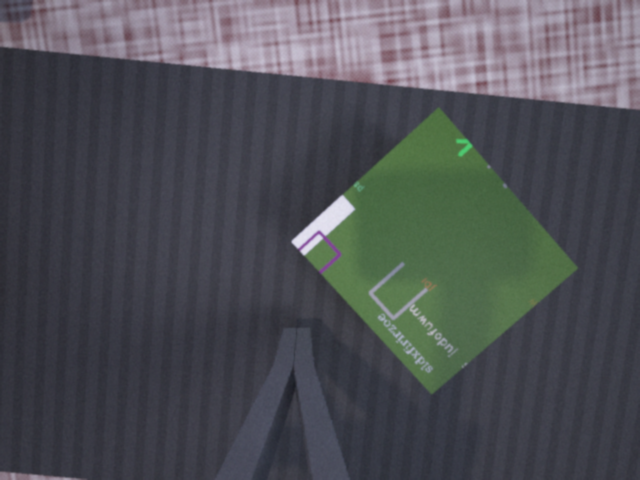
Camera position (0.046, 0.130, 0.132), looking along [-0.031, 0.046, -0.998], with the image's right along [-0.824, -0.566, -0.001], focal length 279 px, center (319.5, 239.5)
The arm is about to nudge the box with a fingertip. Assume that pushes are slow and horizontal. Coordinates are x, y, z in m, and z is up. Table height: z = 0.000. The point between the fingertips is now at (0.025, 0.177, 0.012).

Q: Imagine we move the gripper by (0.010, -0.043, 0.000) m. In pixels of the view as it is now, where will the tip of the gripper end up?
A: (335, 246)

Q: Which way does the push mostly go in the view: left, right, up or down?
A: up

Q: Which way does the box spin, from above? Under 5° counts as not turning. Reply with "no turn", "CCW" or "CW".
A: CW

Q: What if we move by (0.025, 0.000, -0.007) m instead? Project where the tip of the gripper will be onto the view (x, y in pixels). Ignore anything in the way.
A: (254, 304)

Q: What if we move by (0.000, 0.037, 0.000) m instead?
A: (250, 408)

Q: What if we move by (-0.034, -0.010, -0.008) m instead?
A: (370, 356)
